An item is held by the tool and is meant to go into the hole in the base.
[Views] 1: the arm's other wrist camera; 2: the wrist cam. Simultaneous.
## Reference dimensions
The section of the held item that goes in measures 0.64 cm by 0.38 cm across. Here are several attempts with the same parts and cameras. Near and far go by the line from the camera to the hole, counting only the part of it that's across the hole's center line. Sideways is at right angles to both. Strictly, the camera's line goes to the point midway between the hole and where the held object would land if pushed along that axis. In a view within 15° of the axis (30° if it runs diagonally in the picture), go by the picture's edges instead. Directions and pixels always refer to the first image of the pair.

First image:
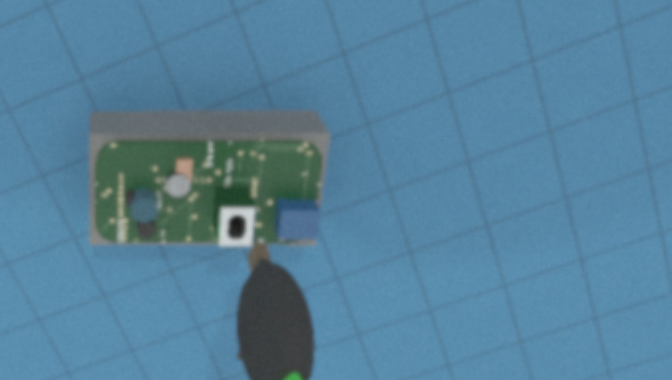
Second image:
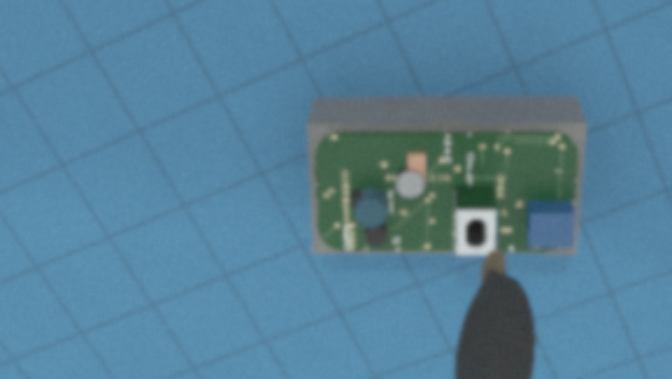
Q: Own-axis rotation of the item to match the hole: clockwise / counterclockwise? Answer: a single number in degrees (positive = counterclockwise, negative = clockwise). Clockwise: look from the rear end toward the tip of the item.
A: 24.4
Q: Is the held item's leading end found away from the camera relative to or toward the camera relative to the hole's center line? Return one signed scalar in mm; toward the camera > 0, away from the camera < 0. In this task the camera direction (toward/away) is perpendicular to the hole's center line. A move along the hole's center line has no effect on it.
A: 0.4
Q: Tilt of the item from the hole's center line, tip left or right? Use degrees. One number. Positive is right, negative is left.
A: 2.9

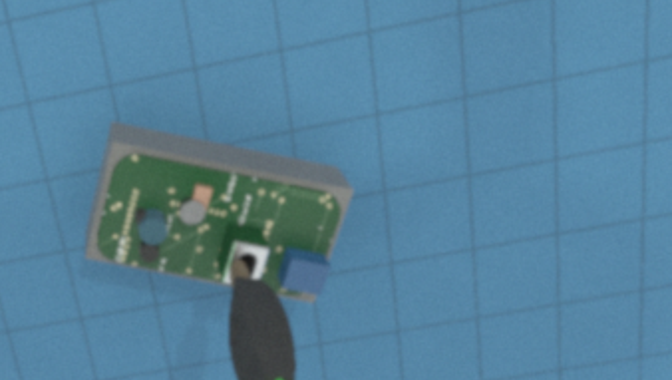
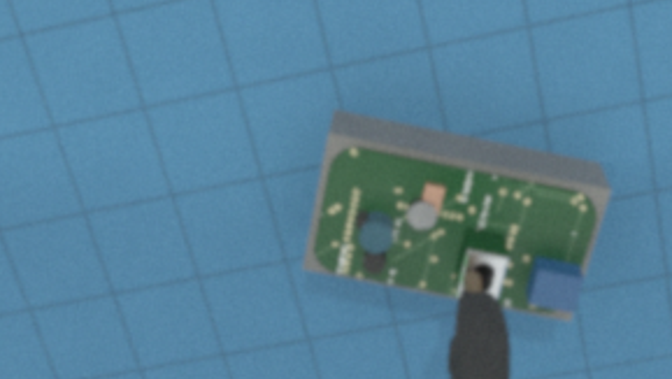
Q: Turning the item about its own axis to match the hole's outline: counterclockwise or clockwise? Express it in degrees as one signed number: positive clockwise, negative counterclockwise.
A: 7.2
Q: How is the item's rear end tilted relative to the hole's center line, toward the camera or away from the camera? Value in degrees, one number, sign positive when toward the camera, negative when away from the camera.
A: 0.0
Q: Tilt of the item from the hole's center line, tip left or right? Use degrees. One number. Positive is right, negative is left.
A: 0.0
